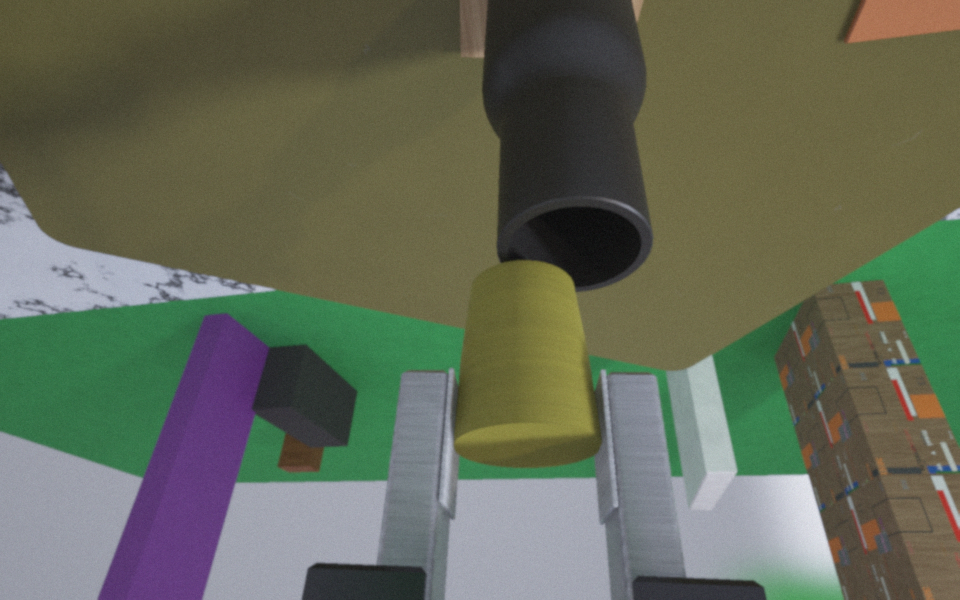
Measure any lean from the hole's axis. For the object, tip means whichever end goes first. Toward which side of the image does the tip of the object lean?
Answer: Left
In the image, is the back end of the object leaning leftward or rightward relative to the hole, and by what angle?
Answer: Rightward, 2°
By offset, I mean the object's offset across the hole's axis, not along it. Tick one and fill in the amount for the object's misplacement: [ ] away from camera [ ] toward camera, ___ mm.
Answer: Away from camera, 11.9 mm
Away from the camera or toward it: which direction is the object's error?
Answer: Away from the camera.
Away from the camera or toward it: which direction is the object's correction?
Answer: Toward the camera.
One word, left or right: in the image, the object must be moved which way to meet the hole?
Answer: right
